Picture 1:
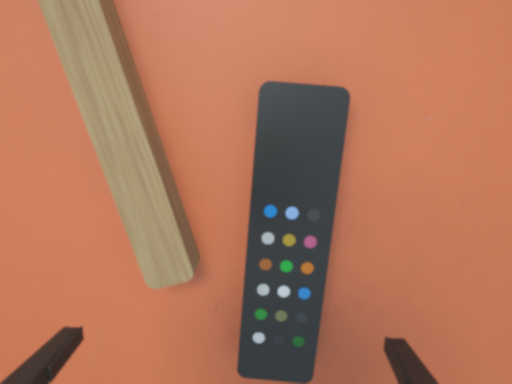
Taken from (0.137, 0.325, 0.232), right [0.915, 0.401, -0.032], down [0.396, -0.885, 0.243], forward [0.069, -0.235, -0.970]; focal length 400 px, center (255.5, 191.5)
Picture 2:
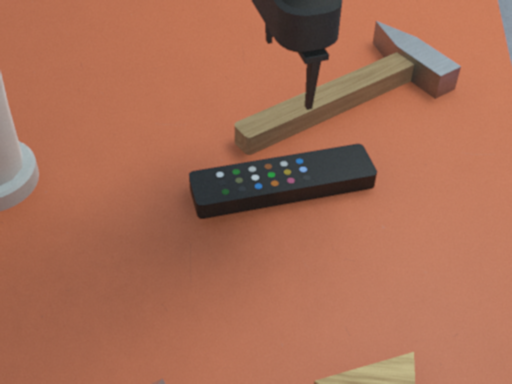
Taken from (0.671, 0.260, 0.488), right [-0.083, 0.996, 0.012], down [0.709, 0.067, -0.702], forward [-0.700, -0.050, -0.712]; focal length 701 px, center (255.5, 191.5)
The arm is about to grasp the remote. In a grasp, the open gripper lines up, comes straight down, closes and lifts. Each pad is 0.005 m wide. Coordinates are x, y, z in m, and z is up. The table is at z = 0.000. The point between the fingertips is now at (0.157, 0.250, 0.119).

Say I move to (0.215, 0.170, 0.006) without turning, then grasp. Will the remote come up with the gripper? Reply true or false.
false
